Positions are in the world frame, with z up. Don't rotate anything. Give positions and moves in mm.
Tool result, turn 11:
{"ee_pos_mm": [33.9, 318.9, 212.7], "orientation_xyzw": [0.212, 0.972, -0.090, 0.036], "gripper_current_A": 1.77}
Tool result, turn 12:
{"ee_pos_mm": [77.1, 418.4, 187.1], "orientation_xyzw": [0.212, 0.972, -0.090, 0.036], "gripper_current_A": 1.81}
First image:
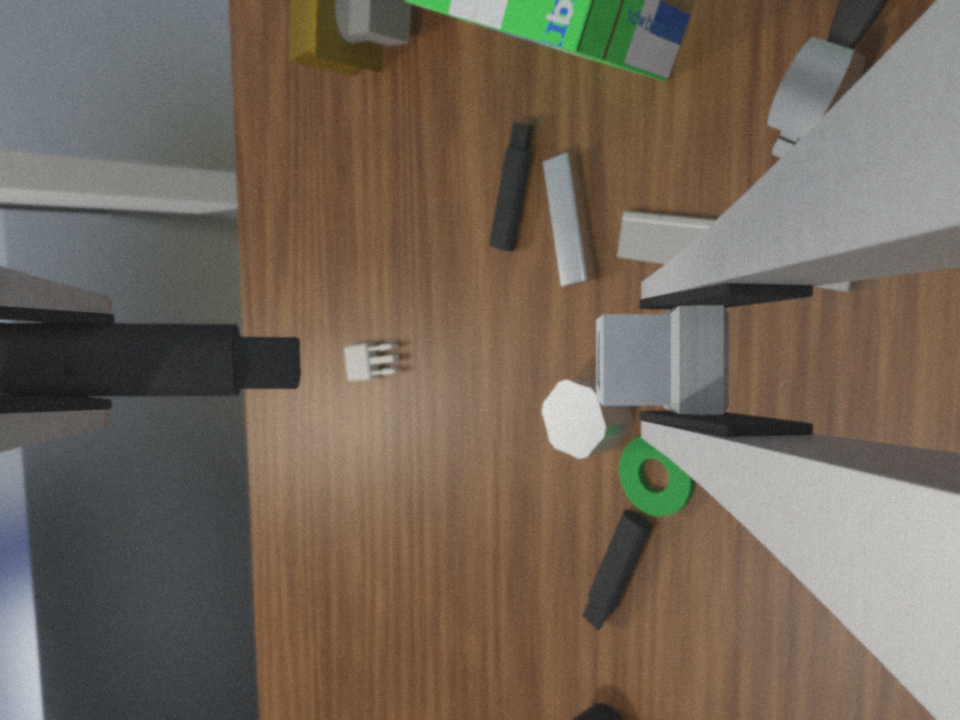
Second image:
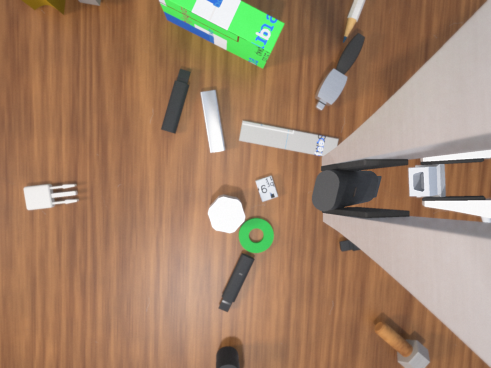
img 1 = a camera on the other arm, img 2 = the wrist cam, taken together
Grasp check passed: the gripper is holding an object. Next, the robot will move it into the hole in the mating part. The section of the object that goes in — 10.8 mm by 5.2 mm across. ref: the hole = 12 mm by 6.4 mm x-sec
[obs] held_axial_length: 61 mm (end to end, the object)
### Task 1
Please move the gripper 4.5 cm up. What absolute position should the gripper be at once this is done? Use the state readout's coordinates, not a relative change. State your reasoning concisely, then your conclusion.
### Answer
Now at [77.1, 418.4, 187.1]
Move by [0.0, 0.0, 45.0]
x: 77.1 + 0.0 = 77.1
y: 418.4 + 0.0 = 418.4
z: 187.1 + 45.0 = 232.1
Answer: [77.1, 418.4, 232.1]

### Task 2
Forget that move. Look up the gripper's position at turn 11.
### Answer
[33.9, 318.9, 212.7]
